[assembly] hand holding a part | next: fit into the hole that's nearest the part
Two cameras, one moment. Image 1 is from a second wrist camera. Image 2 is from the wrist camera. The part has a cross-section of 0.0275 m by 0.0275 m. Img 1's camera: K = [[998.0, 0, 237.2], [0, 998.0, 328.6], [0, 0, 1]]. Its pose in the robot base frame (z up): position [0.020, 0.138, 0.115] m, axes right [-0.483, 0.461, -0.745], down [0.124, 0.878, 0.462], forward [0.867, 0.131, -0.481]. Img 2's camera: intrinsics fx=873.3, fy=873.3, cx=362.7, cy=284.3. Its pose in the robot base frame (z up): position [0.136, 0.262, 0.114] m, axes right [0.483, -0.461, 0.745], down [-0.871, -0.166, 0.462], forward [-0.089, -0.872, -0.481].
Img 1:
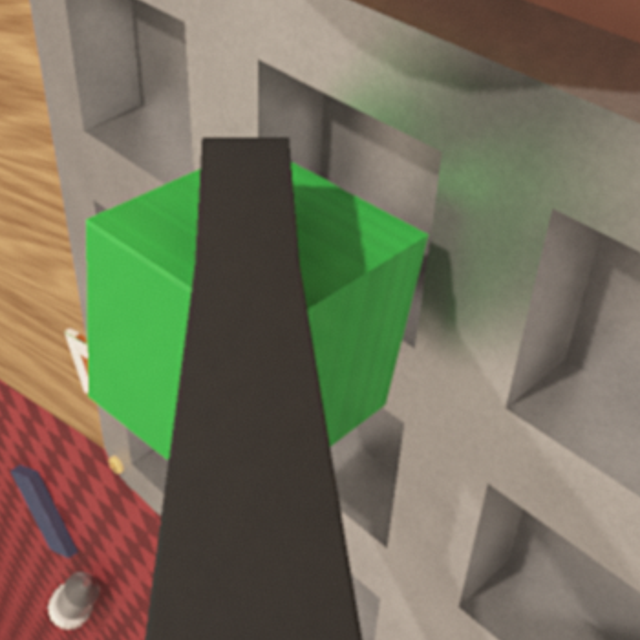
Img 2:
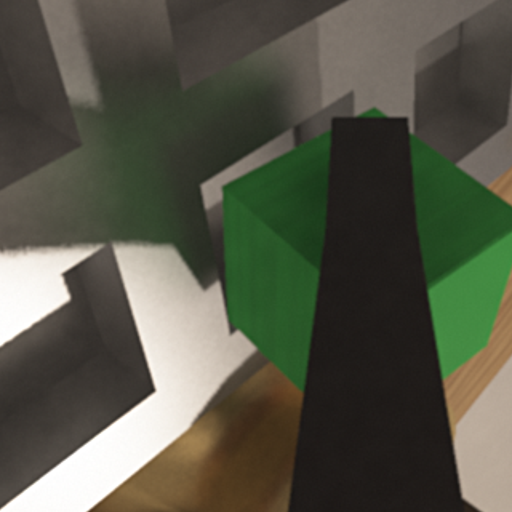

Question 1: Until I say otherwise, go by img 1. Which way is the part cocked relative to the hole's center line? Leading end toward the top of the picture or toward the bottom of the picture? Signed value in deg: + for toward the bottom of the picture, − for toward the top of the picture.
+1
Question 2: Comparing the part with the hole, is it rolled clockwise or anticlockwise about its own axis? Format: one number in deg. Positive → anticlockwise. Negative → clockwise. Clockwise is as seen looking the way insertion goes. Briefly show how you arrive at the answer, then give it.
Across its leading end, its midline runs from (248, 230) to (407, 324)
Matched to the hole, that would run from (248, 232) to (408, 321)
So it's rolled about 2° clockwise
Final answer: -2
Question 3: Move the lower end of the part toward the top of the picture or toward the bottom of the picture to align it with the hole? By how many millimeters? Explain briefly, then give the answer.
Leading end at (324, 274), hole at (337, 205)
Gap along the axis ≈ 6.1 mm
Pushed straight in, it lands at (355, 254)
Its miss has a component of 51.7 px toward the bottom of the picture
Scale that way ≈ 7.4 px/mm
Offset = 51.7 / 7.4 = 7.0 mm
Final answer: Up, 7.0 mm
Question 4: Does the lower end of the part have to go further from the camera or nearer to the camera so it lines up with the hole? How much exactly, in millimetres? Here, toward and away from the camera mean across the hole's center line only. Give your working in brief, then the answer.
Img 1: leading end at (324, 274), hole at (337, 205)
Img 2: leading end at (297, 214), hole at (290, 215)
Let g be the gap along the axis, d the offset away from img 1's camera, and s the offset downward in img 1
s ≈ 7.0 mm
In img 1 it looks 6.0 mm out along the axis: 0.8 g + 0.6 d - 0.02 s = 6.0
In img 2 it looks -0.6 mm across the axis (down is positive): -0.98 d + 0.19 s = -0.6
Solving: g = 6.2 mm, d = 2.0 mm
Final answer: Nearer, 2.0 mm
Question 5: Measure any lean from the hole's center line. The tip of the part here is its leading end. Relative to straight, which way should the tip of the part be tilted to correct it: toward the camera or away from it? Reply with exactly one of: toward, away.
toward
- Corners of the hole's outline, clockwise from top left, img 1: (257, 58), (442, 152), (414, 348), (258, 246)
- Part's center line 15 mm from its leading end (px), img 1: (247, 320)
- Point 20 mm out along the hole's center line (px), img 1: (225, 270)
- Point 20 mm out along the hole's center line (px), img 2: (385, 272)
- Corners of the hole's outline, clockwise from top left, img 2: (200, 185), (353, 89), (358, 238), (230, 336)
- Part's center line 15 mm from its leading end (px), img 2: (366, 273)
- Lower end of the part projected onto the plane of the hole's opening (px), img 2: (269, 197)
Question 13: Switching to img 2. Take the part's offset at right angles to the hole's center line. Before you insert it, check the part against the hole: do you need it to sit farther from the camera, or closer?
Farther
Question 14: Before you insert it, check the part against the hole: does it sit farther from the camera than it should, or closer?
Closer
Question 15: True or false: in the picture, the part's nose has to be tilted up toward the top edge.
False
